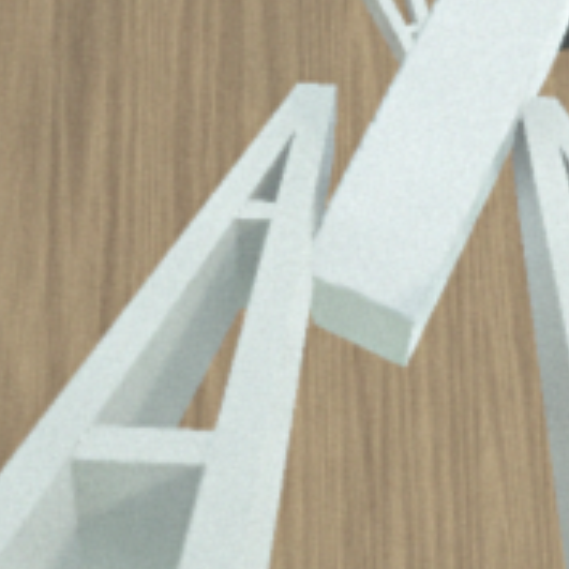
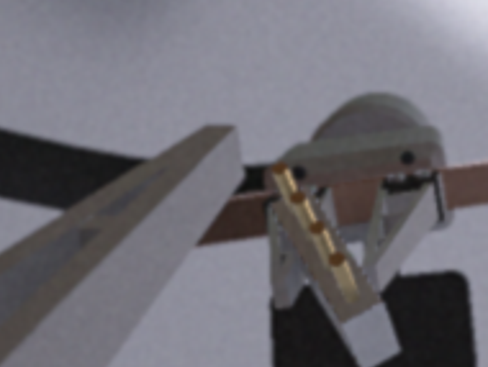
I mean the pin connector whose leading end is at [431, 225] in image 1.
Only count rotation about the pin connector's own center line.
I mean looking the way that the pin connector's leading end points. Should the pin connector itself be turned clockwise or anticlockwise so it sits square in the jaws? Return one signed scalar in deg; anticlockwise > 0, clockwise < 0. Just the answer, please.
23

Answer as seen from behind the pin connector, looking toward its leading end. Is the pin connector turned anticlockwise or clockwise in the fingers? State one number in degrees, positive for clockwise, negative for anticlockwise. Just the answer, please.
23

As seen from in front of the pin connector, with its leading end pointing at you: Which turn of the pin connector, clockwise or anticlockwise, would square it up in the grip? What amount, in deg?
23° clockwise

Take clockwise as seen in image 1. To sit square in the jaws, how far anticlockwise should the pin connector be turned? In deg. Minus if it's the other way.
23

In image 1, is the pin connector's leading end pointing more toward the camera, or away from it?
Away
